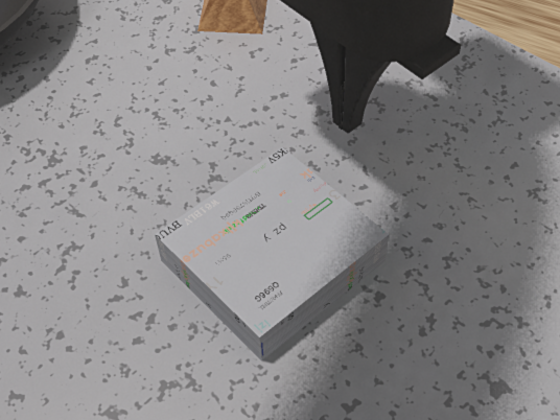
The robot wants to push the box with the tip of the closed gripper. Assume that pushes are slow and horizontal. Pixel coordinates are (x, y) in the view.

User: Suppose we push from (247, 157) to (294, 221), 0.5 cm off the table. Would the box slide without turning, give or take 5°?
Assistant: No
